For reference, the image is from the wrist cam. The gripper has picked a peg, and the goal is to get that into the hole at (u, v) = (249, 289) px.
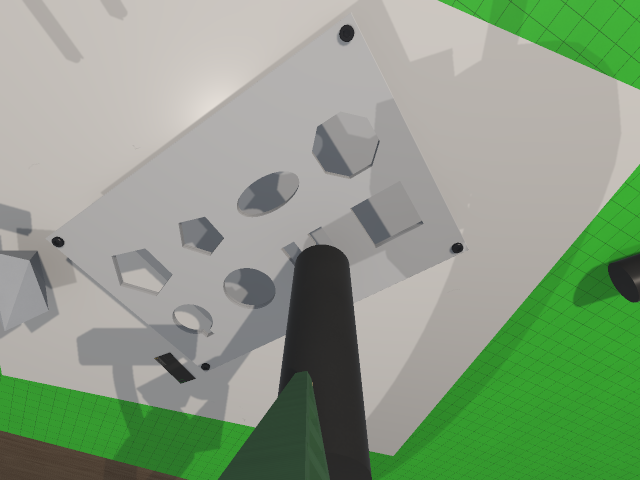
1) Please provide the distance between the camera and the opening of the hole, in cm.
22.5 cm
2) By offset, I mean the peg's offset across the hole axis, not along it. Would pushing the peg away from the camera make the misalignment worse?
No
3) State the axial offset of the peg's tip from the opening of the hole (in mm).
13
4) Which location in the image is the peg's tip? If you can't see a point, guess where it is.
(322, 267)
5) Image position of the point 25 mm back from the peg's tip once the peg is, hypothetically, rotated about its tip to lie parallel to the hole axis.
(321, 297)
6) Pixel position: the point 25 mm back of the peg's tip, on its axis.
(321, 297)
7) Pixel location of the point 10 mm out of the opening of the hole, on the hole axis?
(246, 299)
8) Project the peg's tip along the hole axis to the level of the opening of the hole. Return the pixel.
(322, 254)
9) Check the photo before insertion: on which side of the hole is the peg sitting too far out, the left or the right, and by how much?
The right, 40 mm
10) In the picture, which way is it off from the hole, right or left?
right
